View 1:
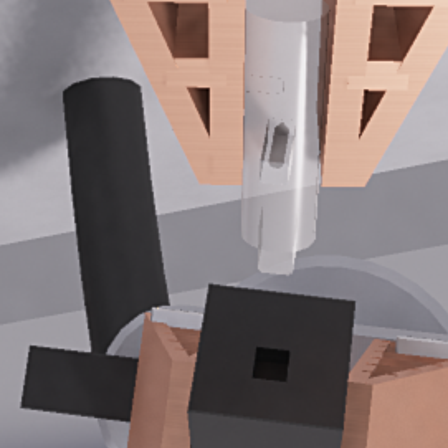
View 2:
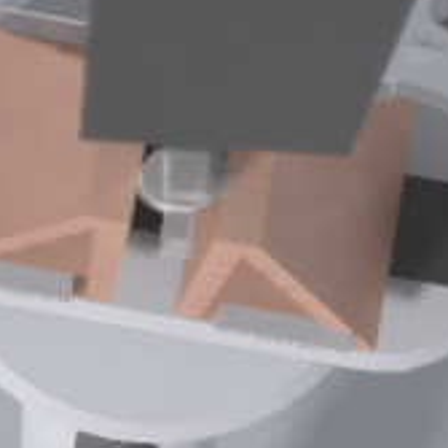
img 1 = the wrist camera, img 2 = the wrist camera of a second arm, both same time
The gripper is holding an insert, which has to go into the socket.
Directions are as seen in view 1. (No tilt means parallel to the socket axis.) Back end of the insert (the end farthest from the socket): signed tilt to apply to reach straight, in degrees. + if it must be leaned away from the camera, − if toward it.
-18°
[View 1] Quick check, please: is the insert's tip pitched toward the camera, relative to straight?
Yes
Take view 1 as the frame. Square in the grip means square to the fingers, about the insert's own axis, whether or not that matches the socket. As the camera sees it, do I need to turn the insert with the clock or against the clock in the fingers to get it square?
against
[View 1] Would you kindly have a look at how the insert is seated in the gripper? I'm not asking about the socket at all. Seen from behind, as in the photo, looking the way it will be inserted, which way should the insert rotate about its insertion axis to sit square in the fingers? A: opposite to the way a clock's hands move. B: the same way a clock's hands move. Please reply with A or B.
A
